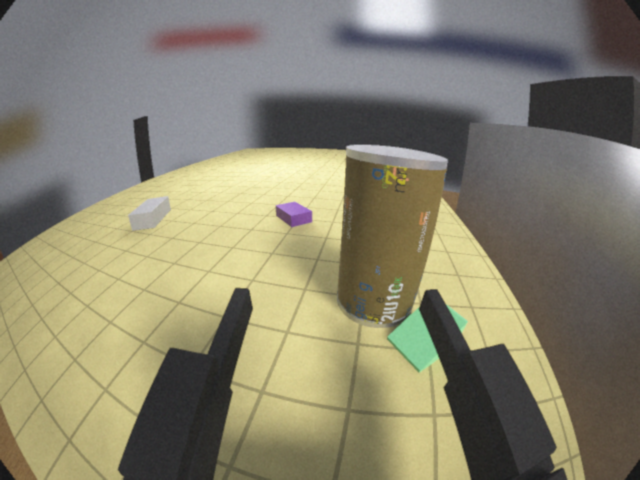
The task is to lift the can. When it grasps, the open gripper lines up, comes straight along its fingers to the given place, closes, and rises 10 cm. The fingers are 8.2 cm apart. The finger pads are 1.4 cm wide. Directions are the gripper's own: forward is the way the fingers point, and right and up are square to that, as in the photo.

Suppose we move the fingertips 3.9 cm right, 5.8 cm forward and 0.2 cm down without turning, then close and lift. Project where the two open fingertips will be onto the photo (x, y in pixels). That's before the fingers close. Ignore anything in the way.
(330, 244) and (441, 246)

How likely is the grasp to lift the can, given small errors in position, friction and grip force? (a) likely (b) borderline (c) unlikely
b
